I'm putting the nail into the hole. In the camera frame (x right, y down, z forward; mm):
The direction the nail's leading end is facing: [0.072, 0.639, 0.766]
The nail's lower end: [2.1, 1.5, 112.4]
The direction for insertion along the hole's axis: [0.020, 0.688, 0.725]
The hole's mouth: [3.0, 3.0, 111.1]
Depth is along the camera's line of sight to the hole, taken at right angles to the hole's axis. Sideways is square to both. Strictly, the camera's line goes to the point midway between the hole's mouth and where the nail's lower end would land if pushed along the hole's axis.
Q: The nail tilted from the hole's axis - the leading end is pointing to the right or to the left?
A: right

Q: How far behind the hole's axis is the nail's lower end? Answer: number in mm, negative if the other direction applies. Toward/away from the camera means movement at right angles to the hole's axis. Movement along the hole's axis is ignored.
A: 1.9

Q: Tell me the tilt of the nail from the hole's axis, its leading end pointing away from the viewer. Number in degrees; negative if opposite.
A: 4

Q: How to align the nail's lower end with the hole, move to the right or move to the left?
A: right
